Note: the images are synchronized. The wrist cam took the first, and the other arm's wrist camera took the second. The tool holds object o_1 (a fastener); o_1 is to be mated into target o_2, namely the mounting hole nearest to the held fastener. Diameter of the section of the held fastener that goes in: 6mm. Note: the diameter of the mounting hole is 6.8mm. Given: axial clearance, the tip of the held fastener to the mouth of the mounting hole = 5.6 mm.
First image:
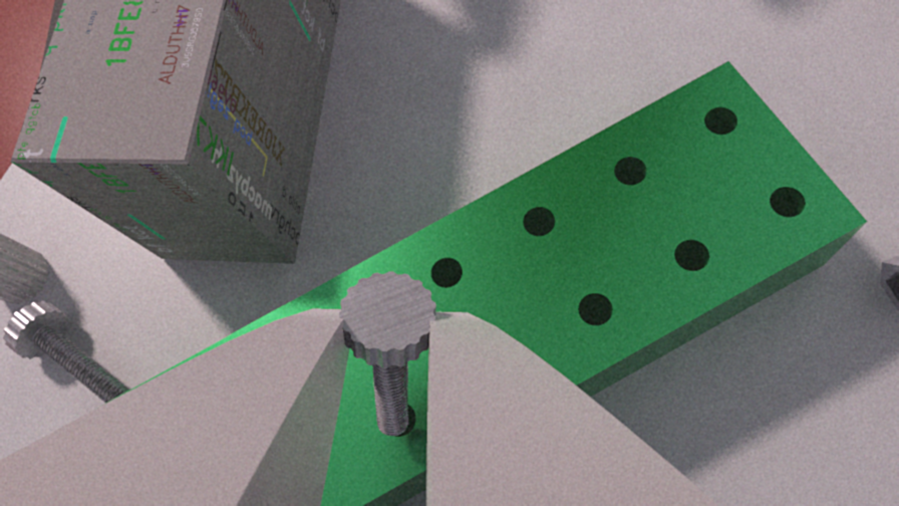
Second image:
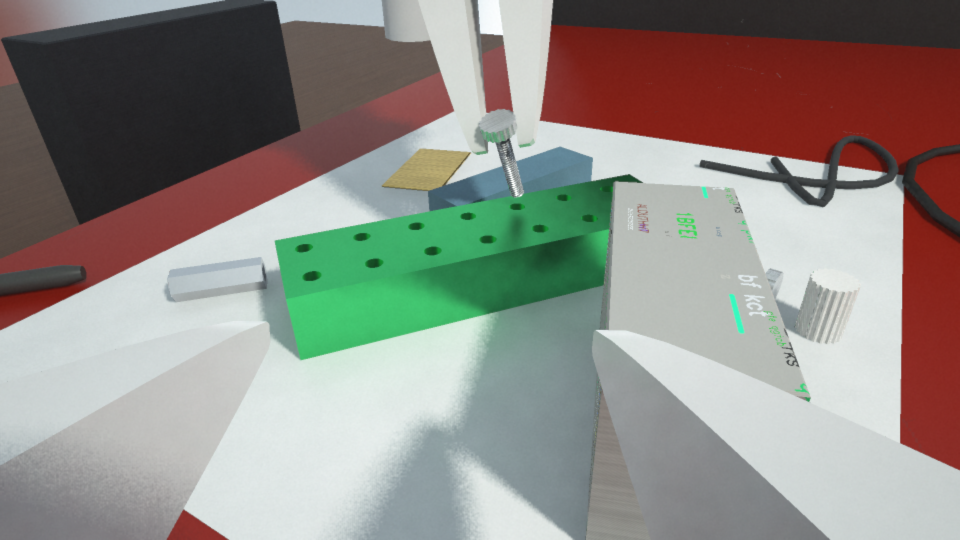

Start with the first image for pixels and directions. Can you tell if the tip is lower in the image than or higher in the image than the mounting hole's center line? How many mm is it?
1 mm lower
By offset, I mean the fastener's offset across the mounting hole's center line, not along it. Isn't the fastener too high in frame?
No
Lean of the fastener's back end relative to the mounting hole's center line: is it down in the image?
No
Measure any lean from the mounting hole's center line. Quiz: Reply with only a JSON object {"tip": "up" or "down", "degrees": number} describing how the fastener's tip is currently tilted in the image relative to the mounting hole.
{"tip": "down", "degrees": 19}
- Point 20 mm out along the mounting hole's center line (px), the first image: (373, 403)
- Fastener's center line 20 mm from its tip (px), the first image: (390, 369)
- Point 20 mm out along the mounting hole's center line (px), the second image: (517, 162)
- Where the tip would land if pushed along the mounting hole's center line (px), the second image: (517, 205)
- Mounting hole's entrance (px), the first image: (399, 419)
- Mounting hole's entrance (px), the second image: (517, 206)
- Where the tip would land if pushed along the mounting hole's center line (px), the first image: (399, 426)
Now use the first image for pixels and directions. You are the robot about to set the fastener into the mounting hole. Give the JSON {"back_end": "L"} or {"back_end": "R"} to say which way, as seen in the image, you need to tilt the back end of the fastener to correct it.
{"back_end": "L"}
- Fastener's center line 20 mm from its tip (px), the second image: (507, 156)
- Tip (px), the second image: (517, 193)
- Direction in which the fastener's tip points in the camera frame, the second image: [0.25, 0.63, 0.74]
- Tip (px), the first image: (392, 422)
